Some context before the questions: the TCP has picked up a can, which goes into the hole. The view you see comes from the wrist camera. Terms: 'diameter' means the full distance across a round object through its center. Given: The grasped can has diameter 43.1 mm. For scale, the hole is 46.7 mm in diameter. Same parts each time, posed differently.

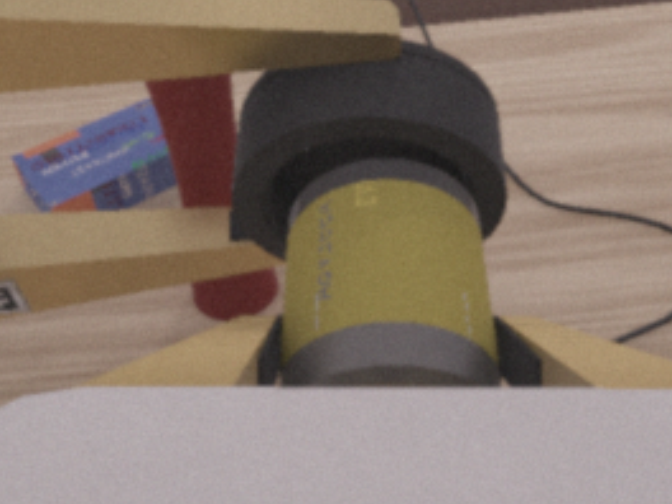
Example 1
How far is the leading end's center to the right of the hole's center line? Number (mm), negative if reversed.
3.3
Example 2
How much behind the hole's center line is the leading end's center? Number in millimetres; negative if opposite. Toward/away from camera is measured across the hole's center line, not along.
-0.5
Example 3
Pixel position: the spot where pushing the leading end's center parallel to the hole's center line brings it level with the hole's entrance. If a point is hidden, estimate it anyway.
(382, 206)

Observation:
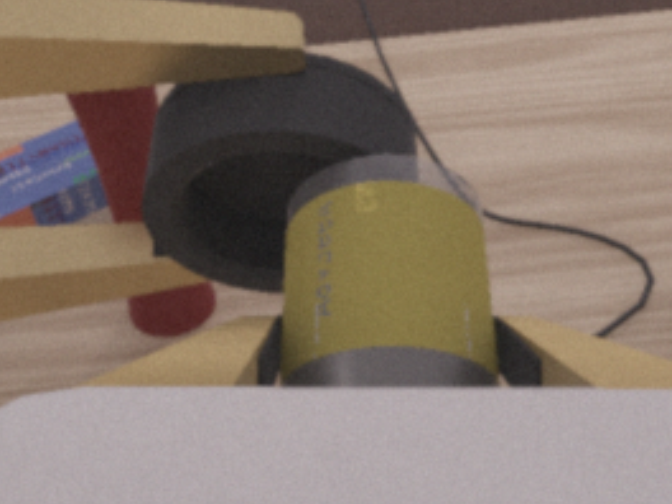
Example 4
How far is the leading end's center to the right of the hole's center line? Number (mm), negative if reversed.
23.1
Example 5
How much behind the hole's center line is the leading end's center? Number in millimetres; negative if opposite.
-5.7
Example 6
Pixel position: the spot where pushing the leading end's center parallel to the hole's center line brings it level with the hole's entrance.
(383, 209)
